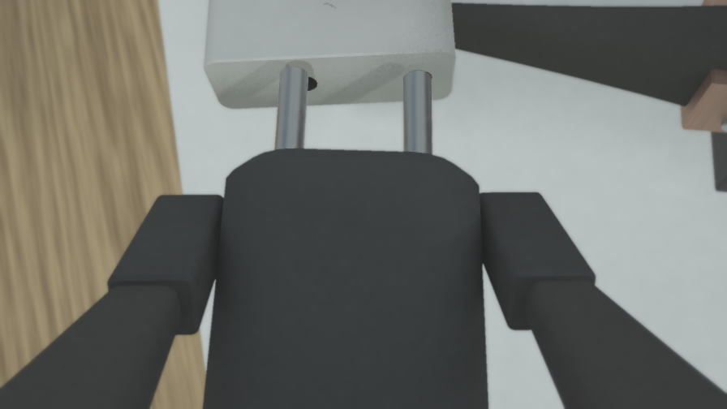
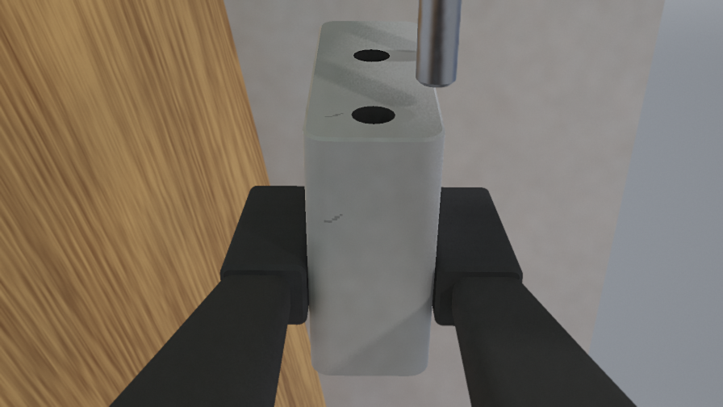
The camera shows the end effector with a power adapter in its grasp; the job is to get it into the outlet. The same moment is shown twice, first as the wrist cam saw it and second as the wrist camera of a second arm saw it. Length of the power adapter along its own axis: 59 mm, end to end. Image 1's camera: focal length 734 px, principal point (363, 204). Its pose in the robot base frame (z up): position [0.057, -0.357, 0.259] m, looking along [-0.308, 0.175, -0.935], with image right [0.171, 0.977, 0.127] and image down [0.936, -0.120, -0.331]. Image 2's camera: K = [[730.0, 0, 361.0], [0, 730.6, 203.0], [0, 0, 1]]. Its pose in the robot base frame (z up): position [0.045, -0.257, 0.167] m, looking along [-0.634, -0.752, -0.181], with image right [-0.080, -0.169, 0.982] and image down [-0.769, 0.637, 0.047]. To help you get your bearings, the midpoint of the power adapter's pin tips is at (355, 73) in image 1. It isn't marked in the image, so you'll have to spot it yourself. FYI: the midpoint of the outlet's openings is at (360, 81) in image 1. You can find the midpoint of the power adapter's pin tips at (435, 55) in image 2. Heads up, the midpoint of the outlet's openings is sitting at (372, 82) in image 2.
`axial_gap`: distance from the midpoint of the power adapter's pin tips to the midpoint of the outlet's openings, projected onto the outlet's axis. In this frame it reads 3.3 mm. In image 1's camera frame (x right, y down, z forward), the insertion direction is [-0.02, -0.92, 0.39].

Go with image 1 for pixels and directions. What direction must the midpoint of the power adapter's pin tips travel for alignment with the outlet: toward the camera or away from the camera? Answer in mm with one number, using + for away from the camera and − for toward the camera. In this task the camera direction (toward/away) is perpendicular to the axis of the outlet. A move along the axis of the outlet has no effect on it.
+7.4
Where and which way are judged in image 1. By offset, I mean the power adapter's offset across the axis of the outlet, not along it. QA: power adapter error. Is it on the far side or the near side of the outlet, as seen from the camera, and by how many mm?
Near side, 7.4 mm
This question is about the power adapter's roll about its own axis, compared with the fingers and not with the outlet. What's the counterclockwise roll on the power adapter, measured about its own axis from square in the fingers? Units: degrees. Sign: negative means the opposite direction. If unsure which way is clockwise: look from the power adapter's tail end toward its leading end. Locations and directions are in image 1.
0
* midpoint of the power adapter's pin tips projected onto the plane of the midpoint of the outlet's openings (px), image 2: (433, 82)
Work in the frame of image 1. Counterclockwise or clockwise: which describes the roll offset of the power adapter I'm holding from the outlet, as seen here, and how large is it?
Clockwise, 4°.
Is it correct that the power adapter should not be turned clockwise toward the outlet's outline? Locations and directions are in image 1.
Yes
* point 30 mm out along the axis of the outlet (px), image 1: (363, 252)
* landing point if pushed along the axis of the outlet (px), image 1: (355, 55)
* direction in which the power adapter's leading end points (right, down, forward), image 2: [0.00, 0.88, 0.48]
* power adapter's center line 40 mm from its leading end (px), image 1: (348, 329)
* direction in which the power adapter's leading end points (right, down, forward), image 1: [0.02, -0.92, 0.38]
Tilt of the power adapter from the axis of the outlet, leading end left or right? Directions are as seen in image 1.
right
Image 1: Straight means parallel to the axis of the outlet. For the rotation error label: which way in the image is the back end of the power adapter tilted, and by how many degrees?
Left, 2°
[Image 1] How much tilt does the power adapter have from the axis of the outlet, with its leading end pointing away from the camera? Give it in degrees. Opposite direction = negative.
0
